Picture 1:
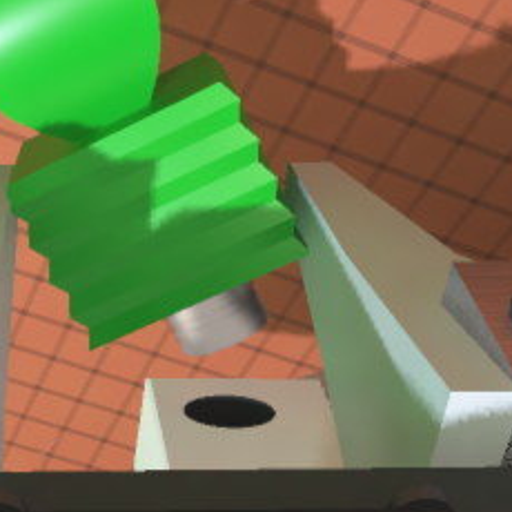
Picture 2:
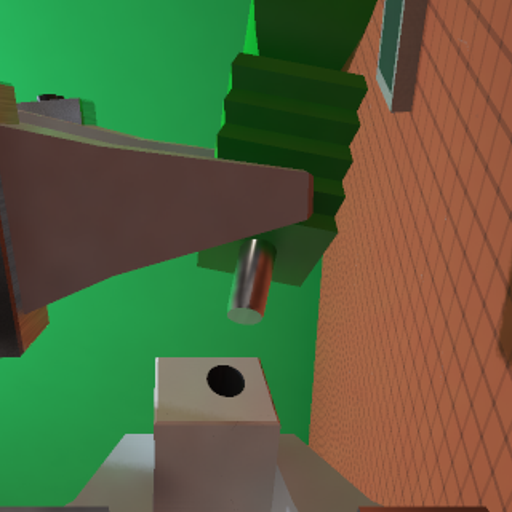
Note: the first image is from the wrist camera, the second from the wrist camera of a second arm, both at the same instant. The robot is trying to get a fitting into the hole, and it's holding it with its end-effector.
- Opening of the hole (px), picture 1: (229,411)
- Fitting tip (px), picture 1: (226,336)
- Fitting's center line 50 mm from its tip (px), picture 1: (73,42)
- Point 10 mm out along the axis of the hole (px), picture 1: (239,360)
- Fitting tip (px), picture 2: (244,316)
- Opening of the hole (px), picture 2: (225,380)
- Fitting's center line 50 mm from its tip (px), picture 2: (298,53)
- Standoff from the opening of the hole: 12 mm
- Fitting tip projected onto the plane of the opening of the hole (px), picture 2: (240,376)
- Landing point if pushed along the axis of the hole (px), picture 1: (215,398)
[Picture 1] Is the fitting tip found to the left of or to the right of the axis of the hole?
Left
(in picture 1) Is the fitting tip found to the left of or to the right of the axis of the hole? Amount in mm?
Left, 3 mm
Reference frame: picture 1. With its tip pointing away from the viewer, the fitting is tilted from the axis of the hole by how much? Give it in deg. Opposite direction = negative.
-1.2
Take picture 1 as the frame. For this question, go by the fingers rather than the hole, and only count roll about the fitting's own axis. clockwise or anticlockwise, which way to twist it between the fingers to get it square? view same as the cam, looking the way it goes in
anticlockwise
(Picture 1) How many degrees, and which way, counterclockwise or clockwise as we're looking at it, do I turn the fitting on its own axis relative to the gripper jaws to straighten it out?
2.5 degrees counterclockwise
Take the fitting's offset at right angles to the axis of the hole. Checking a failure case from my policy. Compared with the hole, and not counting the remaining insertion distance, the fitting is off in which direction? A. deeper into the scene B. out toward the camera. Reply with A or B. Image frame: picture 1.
A
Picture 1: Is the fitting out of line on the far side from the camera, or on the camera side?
On the far side from the camera, 2 mm.
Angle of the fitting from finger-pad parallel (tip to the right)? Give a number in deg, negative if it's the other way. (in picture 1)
26.9
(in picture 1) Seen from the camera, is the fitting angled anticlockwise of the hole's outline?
No
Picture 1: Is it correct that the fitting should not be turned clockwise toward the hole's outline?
Yes
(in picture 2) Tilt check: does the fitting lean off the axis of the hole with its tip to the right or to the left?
Left
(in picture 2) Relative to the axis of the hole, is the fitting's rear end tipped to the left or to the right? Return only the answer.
Right
